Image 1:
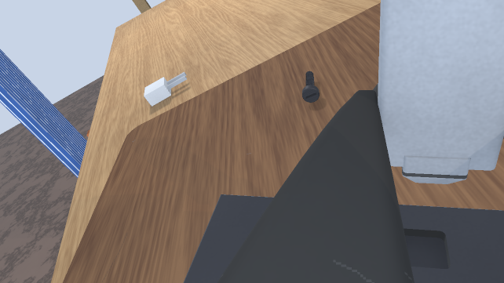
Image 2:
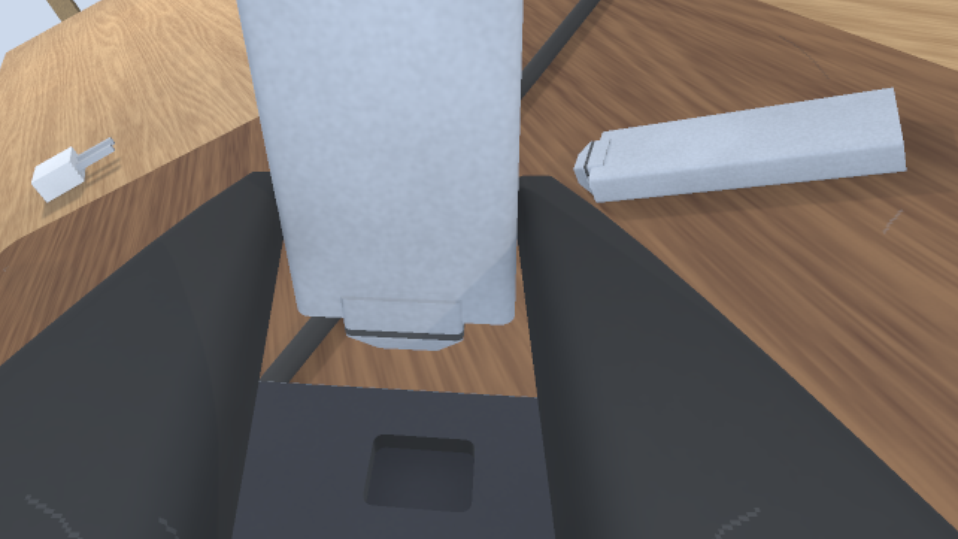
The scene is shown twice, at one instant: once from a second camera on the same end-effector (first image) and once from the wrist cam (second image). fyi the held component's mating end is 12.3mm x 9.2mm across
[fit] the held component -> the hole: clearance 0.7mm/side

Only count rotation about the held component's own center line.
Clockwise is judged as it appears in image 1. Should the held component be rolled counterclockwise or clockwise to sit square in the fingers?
counterclockwise

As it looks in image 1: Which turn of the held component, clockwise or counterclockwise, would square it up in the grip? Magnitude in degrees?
counterclockwise, 7 degrees

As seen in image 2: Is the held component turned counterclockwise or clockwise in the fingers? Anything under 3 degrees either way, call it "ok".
clockwise
